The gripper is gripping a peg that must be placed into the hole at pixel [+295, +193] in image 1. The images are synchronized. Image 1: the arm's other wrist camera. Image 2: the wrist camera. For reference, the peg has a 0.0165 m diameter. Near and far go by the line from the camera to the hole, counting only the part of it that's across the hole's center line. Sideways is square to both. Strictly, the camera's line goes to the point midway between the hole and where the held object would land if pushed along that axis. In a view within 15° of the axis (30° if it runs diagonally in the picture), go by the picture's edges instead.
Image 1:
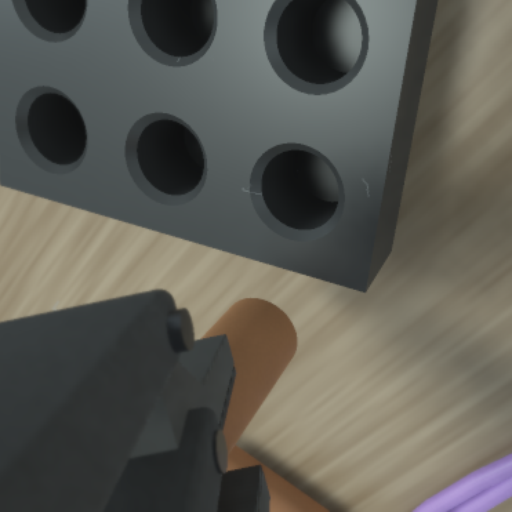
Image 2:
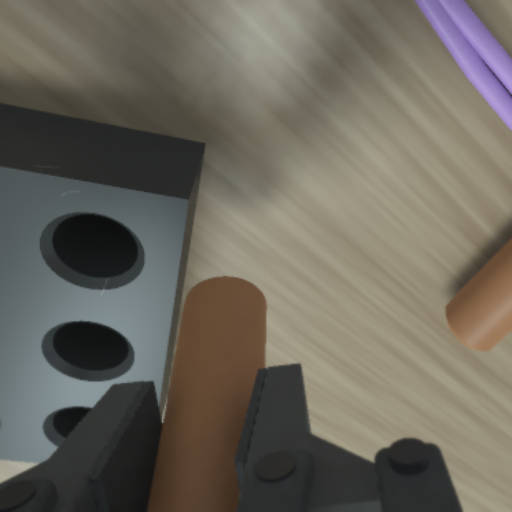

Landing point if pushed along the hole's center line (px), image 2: (230, 277)
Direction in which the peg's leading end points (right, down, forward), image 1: [0.34, -0.32, 0.89]
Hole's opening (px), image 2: (93, 252)
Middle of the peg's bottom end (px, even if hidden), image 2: (226, 299)
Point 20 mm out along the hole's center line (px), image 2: (59, 324)
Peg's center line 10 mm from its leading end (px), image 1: (242, 355)
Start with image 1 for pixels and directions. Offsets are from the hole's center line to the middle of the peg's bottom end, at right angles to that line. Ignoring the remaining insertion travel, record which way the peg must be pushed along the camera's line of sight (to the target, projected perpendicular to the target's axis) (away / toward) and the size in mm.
Toward, 24.0 mm
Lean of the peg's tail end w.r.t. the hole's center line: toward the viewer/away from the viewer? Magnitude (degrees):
Away, 2°
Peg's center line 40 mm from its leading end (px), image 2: (208, 487)
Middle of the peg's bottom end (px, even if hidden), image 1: (264, 328)
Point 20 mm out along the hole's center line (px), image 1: (252, 226)
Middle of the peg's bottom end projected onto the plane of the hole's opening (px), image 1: (277, 313)
